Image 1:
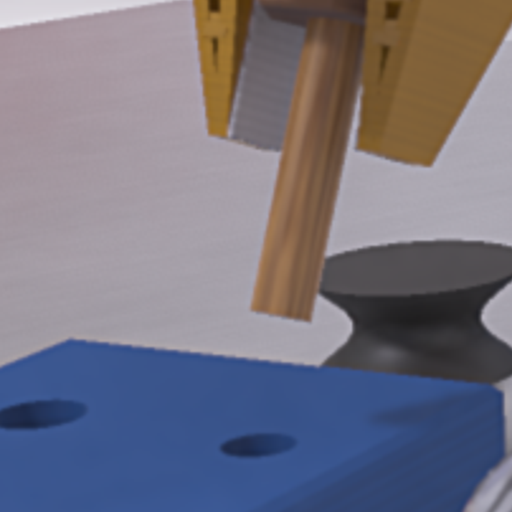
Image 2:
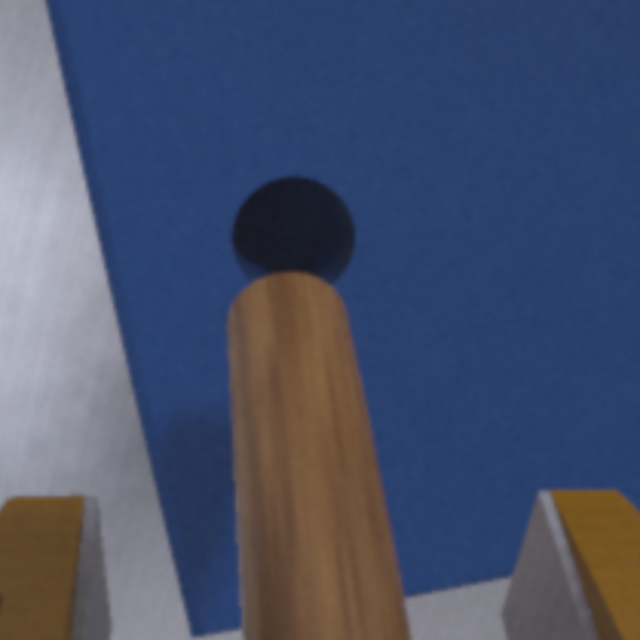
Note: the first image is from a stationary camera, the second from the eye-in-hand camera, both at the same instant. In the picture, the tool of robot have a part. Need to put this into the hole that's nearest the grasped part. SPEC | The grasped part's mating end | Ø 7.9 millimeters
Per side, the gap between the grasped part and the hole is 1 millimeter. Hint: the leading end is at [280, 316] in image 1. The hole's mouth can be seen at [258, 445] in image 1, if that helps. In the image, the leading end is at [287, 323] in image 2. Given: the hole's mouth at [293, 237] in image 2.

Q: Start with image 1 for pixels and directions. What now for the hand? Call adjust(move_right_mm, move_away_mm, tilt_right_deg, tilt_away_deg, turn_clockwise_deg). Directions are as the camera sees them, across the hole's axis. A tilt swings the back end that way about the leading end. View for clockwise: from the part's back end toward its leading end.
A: adjust(-3.9, -1.0, -16, -15, 0)
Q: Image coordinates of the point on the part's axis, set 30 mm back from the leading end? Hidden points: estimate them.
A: [330, 71]
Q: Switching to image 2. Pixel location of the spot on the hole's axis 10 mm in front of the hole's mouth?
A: [307, 256]
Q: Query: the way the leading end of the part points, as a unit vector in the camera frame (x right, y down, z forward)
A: [-0.02, -0.71, 0.71]
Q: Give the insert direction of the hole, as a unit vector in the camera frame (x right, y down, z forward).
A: [-0.02, -0.39, 0.92]
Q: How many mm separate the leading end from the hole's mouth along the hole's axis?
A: 16 mm
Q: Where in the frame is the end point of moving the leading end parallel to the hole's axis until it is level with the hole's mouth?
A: [269, 281]
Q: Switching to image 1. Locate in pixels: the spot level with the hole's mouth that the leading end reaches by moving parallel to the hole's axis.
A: [289, 440]
